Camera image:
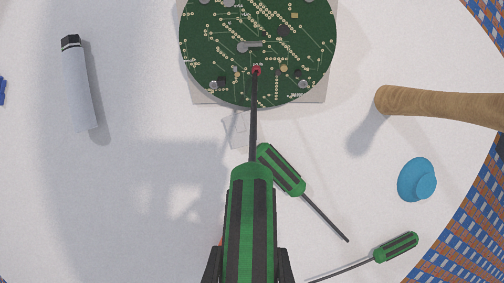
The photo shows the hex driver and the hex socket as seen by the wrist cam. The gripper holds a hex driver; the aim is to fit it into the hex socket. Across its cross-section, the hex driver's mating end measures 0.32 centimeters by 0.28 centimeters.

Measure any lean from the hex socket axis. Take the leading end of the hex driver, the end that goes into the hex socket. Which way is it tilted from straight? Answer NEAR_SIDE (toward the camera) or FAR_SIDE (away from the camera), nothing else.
NEAR_SIDE
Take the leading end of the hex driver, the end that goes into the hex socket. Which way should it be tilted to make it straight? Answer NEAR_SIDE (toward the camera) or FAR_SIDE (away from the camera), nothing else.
FAR_SIDE
